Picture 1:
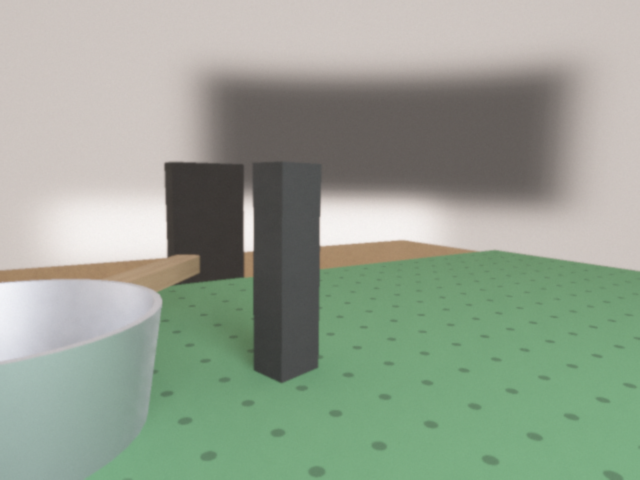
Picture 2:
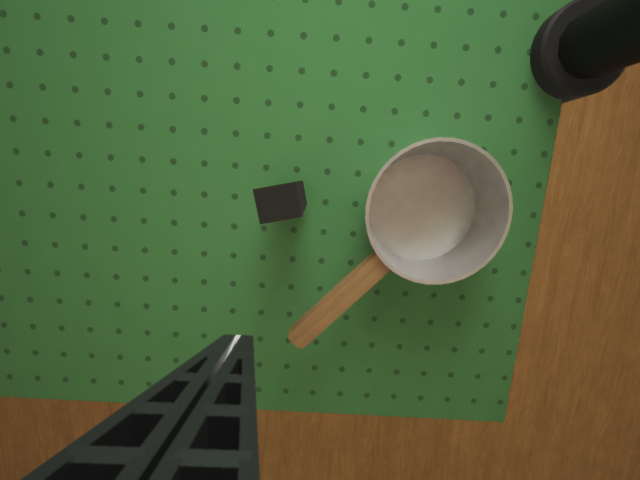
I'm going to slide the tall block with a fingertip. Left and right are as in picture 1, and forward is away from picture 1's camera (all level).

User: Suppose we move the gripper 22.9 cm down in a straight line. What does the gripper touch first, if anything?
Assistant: Nothing
